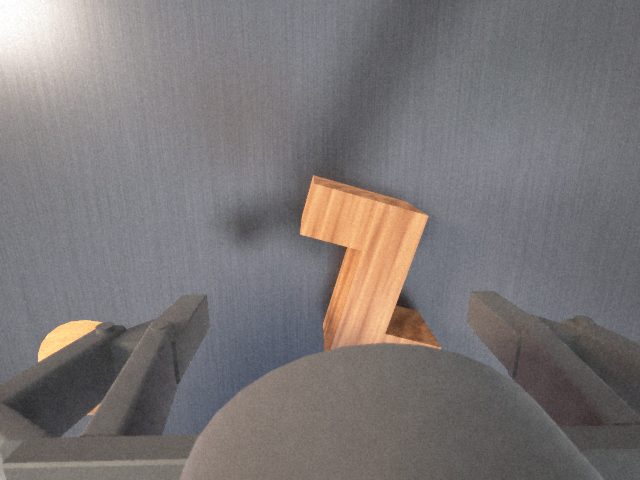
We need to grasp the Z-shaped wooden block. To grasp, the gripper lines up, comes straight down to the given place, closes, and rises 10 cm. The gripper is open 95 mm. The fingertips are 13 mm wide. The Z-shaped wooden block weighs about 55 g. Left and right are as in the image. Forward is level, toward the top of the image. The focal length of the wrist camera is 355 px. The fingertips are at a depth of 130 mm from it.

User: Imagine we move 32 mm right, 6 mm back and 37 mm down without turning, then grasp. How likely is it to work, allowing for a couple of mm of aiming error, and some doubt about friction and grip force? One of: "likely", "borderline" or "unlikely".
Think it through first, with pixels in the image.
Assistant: Open fingertips: [299, 285] and [500, 283]
Their height above the table: 16 mm
Way in: clear.
The fingers overlap it by 19 mm from their tips.
Width at the pads: 21 mm
Once gripped, the pads press on it head-on.
Weight: about 55 g
Center of mass: [367, 278], 4 mm horizontally from the middle of where it's gripped
The pads can hold that.
Answer: likely
